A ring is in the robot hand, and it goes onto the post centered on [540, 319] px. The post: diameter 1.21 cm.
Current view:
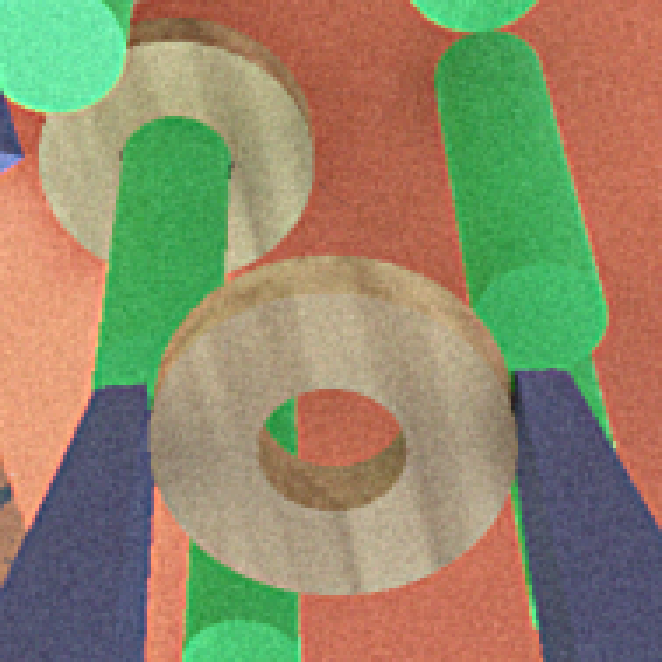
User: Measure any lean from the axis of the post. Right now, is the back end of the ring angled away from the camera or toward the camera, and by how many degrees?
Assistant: Toward the camera, 3 degrees
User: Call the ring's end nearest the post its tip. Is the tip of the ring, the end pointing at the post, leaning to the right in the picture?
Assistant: Yes
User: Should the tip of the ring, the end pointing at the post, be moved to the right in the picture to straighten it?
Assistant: No
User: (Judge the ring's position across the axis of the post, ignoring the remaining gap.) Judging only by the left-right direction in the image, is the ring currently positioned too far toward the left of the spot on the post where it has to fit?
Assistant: Yes
